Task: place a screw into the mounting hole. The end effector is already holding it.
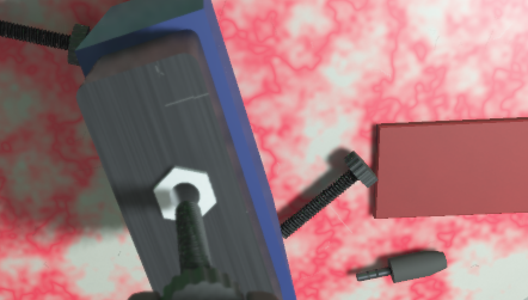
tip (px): [187, 212]
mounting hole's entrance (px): [184, 196]
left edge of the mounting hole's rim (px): [169, 195]
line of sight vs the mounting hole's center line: 23.9°
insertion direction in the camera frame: [0.00, -0.35, 0.94]
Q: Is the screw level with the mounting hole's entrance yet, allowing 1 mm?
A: no
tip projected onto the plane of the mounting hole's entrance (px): [188, 198]
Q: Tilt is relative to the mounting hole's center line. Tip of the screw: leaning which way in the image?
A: Left
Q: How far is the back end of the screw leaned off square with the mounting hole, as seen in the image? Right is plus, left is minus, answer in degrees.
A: 4.7°
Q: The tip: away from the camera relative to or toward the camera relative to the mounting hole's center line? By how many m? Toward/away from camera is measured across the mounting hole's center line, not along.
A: 0.0005 m away
